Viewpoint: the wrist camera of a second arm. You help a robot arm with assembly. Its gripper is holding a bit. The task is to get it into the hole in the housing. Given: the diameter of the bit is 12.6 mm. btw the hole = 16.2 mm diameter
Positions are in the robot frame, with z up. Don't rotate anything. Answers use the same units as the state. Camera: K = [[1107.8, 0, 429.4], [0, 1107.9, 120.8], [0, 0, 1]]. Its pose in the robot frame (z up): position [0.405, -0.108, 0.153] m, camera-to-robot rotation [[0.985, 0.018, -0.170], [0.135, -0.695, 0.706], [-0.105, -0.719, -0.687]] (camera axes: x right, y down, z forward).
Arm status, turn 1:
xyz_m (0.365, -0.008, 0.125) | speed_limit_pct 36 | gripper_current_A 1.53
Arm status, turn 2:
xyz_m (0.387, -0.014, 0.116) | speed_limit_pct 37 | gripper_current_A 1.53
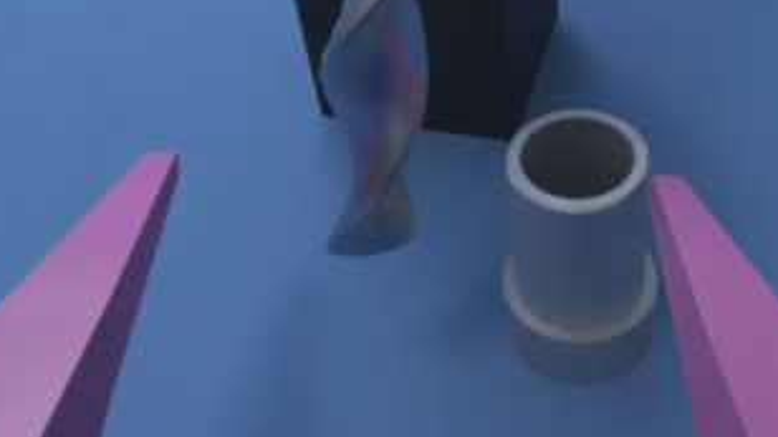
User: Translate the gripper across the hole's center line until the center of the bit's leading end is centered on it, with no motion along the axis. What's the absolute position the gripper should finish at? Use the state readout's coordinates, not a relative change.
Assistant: (0.414, 0.003, 0.116)

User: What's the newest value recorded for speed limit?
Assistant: 37%

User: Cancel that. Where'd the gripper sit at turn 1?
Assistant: (0.365, -0.008, 0.125)
